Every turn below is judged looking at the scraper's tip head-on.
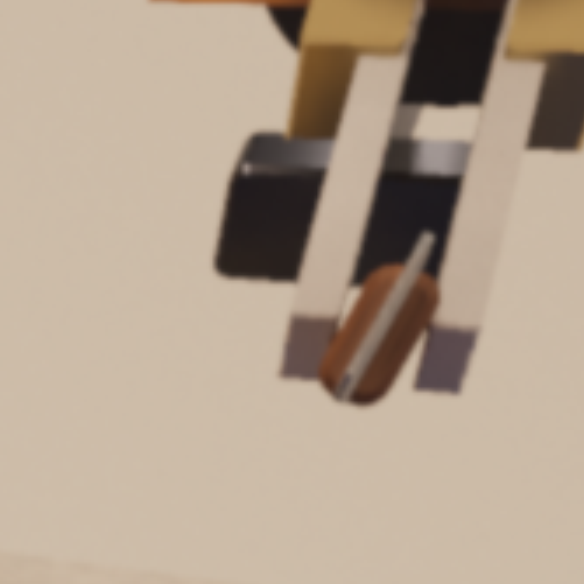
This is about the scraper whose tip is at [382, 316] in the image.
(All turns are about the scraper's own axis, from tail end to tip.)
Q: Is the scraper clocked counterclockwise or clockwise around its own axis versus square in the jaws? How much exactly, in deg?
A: Clockwise, 16°
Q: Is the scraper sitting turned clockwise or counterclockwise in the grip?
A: Clockwise
